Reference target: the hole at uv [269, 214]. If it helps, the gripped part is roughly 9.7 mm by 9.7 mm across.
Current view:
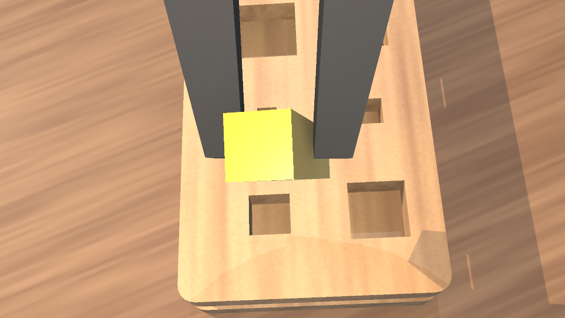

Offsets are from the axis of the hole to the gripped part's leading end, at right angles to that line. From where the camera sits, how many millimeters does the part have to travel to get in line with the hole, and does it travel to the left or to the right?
9.6 mm, to the left
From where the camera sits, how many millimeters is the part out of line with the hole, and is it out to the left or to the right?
9.6 mm, to the right
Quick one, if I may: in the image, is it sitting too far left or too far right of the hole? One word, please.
right
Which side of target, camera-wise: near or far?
Far.
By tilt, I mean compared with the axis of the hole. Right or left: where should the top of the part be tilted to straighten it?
right
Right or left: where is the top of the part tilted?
left
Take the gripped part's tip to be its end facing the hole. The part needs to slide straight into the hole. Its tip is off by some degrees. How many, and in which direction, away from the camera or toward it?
18.1 degrees, away from the camera.
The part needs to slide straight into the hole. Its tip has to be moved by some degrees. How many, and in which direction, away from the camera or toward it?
18.1 degrees, toward the camera.
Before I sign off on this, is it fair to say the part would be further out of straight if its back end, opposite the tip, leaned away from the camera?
No
